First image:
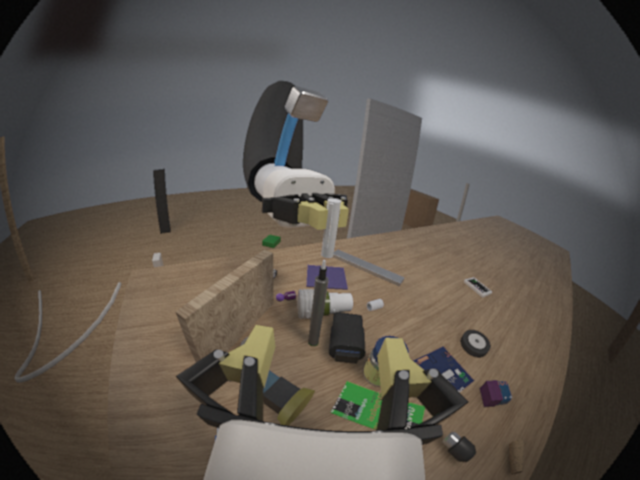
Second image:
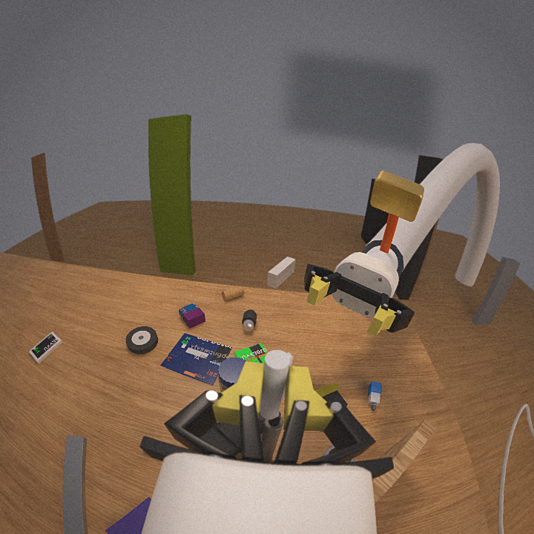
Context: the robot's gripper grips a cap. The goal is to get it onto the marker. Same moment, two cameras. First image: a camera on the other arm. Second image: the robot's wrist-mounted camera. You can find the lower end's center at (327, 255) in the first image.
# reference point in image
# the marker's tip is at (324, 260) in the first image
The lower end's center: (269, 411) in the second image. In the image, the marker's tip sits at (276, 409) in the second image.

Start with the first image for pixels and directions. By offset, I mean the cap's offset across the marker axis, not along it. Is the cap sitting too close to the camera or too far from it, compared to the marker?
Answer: Too far
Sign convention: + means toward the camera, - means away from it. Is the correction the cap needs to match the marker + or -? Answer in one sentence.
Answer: The correction is +.
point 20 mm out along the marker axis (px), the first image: (326, 241)
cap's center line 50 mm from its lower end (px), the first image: (333, 205)
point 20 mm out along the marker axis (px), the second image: (280, 394)
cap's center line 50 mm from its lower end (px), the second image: (276, 365)
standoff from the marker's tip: 2.9 mm
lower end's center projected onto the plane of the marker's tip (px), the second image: (268, 413)
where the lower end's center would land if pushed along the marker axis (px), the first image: (326, 258)
